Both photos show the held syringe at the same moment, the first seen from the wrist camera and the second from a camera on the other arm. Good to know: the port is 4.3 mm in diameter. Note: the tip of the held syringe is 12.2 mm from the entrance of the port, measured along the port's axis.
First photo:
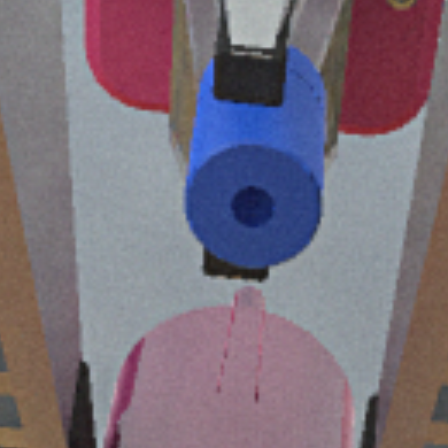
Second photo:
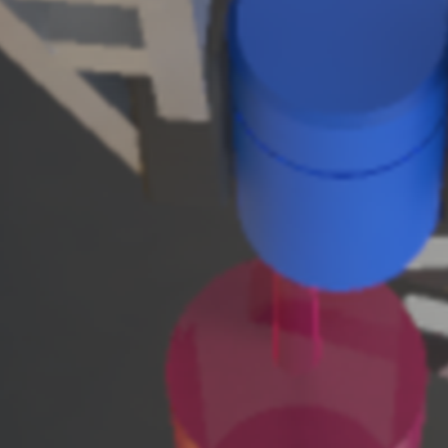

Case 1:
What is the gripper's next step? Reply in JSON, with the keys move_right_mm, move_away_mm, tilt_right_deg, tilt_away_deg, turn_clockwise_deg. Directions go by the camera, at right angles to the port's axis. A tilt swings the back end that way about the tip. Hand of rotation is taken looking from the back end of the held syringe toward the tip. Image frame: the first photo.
{"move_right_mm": -0.5, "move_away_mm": -3.1, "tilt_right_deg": 1, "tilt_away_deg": 0, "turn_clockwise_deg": 0}
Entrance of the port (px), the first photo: (253, 207)
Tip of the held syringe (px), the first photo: (249, 300)
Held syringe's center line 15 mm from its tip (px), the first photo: (238, 387)
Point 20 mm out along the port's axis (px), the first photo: (243, 314)
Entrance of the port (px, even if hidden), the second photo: (338, 201)
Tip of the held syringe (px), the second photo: (295, 265)
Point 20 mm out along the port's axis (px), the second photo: (335, 316)
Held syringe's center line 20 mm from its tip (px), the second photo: (297, 373)
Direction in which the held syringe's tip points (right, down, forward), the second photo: [0.06, -0.35, -0.93]
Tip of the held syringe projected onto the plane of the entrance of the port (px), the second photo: (293, 191)
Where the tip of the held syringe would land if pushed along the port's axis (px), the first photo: (255, 236)
